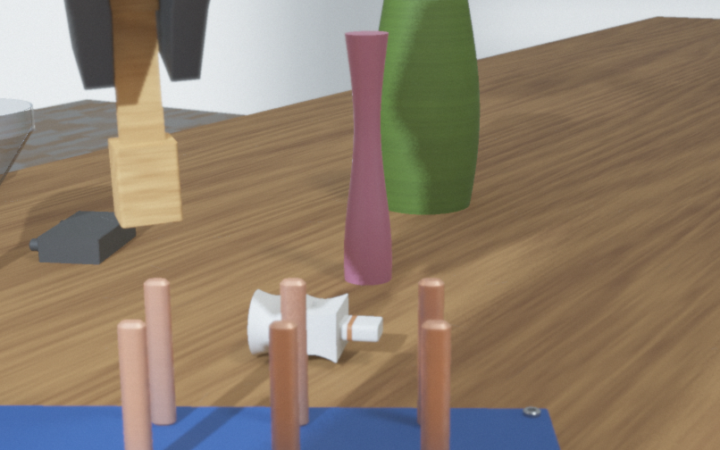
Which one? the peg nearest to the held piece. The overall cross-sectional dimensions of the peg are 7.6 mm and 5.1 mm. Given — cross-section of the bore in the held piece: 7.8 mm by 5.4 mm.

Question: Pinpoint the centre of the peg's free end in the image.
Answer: (156, 279)

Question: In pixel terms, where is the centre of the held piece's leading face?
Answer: (148, 217)

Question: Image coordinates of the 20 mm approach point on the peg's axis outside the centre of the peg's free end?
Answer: (153, 213)

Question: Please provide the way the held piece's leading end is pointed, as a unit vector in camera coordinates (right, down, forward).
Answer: [0.04, 0.95, 0.31]

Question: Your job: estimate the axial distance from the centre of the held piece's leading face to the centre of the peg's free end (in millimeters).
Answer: 20 mm

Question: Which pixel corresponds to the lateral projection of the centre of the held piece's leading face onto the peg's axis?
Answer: (153, 212)

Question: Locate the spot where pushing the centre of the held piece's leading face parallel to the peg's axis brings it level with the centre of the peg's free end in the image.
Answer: (152, 286)

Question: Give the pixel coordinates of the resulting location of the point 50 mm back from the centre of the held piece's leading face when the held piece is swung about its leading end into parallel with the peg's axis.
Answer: (139, 39)

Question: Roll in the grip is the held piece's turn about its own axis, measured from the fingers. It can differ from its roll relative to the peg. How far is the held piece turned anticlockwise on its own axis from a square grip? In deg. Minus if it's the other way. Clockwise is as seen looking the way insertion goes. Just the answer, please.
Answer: 0

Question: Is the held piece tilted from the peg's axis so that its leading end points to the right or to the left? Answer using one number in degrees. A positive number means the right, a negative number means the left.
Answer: 2

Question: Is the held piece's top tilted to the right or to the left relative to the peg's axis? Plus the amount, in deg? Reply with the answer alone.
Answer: Left, 2°

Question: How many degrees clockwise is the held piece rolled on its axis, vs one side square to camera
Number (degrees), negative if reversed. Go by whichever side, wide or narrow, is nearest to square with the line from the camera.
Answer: -8

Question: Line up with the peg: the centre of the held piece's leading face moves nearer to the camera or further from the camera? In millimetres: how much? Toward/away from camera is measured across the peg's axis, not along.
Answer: Further, 6 mm

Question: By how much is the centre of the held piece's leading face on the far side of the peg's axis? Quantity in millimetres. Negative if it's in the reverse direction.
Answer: -6

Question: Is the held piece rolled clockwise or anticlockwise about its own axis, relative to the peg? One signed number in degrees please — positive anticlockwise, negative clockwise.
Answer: 20

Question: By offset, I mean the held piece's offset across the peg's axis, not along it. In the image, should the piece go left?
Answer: No

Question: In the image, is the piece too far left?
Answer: Yes
